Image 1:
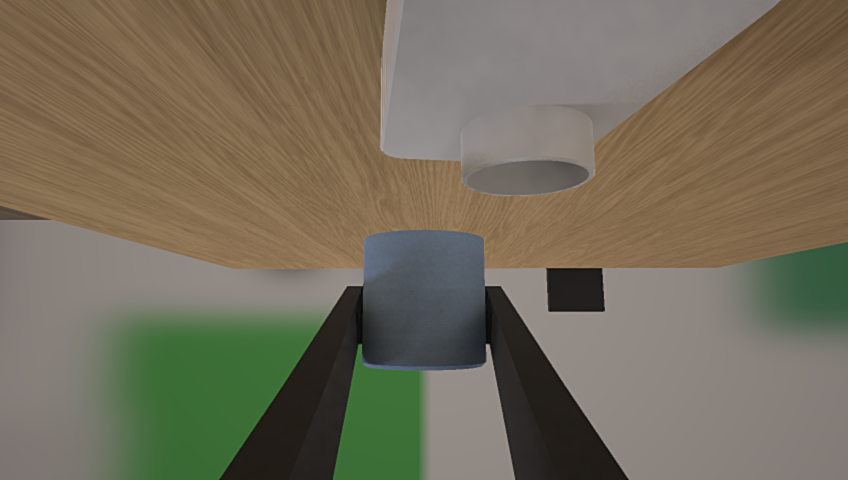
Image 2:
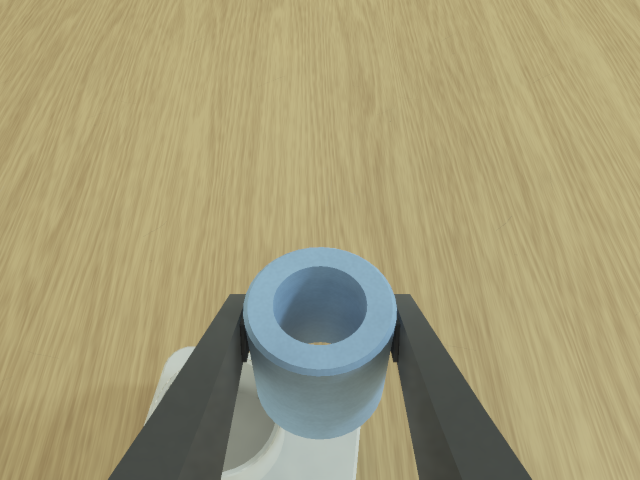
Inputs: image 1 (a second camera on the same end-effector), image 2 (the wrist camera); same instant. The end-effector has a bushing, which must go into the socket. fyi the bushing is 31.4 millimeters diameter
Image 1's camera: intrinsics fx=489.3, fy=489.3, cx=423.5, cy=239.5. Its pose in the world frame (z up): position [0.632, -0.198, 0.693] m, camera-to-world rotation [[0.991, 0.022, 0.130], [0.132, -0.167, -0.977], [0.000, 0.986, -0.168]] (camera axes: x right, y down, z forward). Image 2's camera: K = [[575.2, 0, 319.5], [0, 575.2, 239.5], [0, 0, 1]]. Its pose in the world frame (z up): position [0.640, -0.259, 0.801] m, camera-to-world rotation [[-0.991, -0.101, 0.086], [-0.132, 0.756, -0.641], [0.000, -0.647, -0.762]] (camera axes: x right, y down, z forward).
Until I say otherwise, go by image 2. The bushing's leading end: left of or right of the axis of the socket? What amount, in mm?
right, 27.0 mm
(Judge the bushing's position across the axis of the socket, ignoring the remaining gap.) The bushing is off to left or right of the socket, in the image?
Right
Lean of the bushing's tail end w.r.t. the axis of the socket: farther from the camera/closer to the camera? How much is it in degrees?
0 deg
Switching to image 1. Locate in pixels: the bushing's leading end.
[424, 240]
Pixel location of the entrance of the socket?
[526, 179]
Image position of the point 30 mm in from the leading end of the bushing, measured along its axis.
[424, 357]
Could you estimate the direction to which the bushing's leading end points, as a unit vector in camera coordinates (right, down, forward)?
[0.00, -0.99, 0.17]
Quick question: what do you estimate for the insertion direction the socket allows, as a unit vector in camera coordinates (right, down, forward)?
[0.00, -0.99, 0.17]
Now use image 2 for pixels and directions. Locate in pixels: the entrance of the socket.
[217, 412]
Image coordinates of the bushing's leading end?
[319, 376]
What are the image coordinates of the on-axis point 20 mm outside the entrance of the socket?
[205, 376]
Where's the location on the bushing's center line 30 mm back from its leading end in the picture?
[319, 308]
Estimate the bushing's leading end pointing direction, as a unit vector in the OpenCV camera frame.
[0.00, 0.65, 0.76]
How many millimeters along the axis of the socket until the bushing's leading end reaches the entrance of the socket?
16.1 mm
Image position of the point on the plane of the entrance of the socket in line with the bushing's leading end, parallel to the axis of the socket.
[319, 404]
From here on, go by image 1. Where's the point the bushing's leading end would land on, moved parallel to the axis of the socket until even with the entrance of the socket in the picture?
[424, 182]
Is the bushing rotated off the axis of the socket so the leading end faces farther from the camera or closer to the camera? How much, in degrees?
0 deg
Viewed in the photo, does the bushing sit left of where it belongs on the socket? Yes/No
Yes
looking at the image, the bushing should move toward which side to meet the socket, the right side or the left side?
the right side
